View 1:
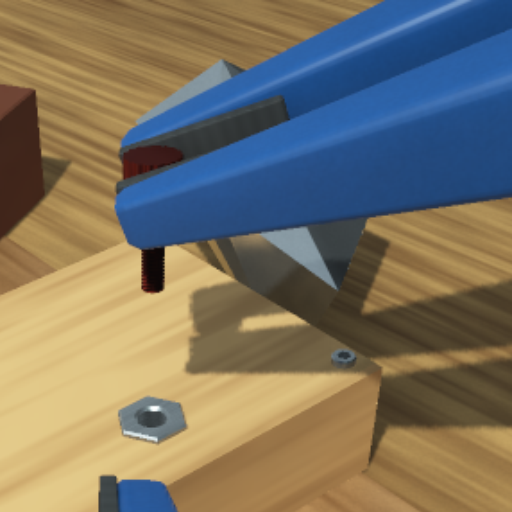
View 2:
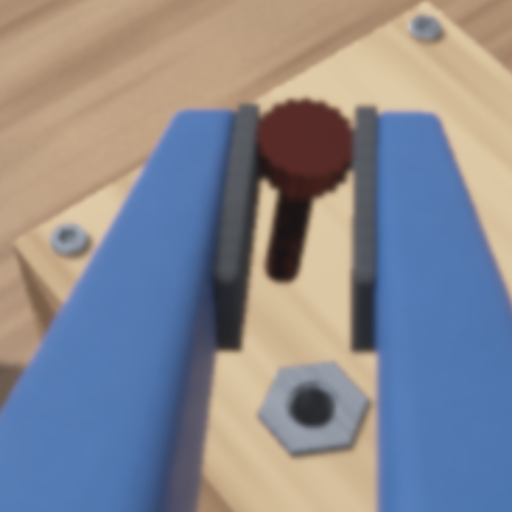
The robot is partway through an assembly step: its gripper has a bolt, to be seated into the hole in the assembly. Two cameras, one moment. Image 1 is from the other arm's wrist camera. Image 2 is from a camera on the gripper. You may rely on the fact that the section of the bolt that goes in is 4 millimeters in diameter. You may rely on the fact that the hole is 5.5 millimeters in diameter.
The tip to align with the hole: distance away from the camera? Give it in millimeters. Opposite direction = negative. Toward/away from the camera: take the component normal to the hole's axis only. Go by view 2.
+0.5
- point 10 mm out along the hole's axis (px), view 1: (151, 373)
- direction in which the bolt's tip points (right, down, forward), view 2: [-0.16, 0.61, 0.78]
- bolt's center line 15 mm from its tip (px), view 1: (152, 202)
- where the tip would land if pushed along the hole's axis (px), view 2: (285, 409)
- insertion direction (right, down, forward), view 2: [-0.04, 0.62, 0.78]
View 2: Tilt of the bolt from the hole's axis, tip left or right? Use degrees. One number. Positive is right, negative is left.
-7
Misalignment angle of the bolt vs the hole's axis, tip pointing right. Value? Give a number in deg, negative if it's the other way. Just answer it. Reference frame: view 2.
-7
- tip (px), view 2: (281, 269)
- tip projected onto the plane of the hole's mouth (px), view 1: (155, 427)
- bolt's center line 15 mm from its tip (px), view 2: (297, 185)
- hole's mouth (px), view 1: (152, 416)
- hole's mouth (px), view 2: (313, 404)
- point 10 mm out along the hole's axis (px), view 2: (313, 362)
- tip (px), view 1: (152, 288)
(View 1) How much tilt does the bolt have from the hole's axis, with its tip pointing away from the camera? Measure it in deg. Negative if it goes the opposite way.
-7
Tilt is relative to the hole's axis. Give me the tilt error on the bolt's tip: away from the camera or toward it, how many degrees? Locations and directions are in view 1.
Toward the camera, 7°
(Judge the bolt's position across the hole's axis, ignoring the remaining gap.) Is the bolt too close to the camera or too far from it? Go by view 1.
Too close
